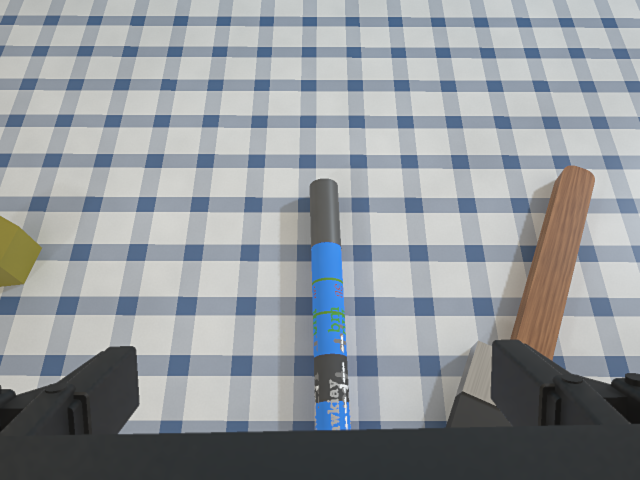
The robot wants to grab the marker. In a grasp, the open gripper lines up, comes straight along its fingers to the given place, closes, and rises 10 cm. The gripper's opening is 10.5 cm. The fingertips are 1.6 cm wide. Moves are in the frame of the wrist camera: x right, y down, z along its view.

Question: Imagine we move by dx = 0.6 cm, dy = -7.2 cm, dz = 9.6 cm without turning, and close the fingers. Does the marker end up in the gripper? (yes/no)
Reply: no

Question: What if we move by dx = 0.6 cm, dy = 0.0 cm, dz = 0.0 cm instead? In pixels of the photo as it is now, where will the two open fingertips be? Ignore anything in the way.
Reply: [158, 376] and [510, 370]

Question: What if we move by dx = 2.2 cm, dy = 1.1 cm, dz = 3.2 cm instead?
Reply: [231, 381] and [521, 376]

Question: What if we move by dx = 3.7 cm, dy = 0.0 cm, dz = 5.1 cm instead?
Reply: [277, 341] and [539, 337]
